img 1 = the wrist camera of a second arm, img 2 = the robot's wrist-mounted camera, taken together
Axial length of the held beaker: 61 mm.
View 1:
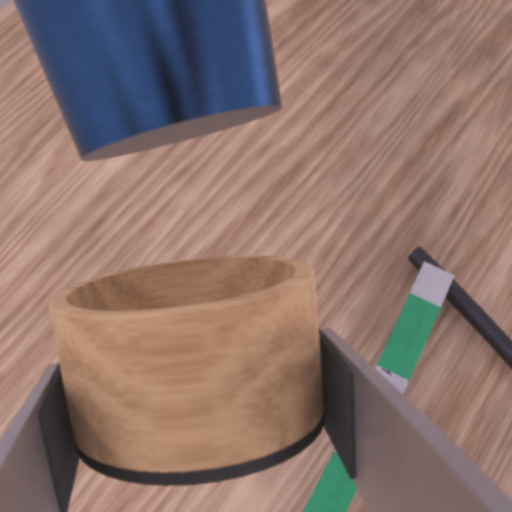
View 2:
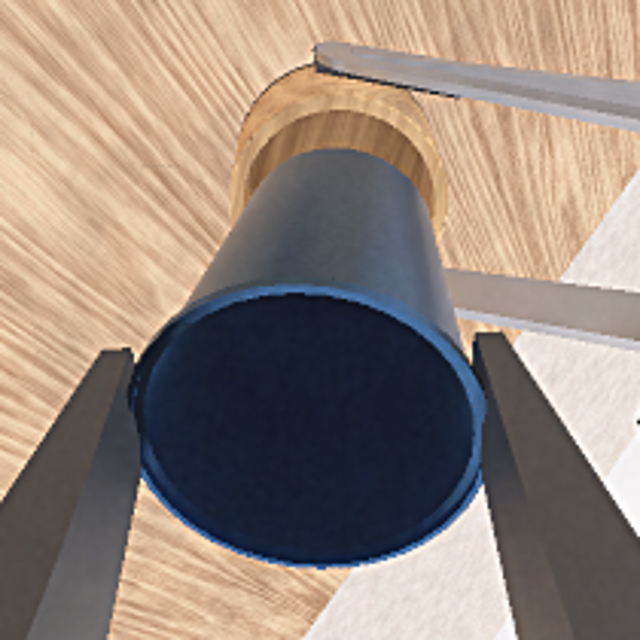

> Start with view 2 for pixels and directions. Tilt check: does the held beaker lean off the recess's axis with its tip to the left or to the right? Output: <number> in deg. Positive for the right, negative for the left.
6
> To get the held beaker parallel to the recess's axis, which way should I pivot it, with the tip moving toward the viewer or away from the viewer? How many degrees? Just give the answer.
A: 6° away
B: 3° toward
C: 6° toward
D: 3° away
A
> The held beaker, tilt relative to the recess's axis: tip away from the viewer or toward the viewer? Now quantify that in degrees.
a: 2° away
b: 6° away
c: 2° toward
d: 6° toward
d
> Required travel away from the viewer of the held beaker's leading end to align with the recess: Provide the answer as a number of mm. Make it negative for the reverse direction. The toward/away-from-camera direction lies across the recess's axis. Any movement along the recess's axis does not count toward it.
4
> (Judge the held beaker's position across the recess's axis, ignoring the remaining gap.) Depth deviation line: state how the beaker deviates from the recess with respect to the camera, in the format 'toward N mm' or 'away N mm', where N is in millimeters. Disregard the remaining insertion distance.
toward 4 mm
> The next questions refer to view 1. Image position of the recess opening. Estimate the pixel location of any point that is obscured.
(180, 280)
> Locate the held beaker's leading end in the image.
(181, 133)
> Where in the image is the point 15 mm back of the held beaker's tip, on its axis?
(158, 52)
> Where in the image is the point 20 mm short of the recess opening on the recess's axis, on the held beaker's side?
(165, 167)
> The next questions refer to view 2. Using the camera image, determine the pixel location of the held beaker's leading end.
(338, 235)
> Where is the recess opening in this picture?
(339, 205)
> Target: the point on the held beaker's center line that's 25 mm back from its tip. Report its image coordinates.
(327, 307)
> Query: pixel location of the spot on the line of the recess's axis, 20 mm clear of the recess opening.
(341, 242)
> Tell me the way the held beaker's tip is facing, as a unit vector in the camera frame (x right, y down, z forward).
[0.05, -0.63, 0.77]
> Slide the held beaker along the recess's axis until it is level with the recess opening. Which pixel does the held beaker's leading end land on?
(335, 188)
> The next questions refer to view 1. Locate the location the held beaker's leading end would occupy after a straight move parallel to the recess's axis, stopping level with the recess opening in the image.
(200, 276)
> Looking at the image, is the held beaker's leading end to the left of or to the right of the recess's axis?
Right
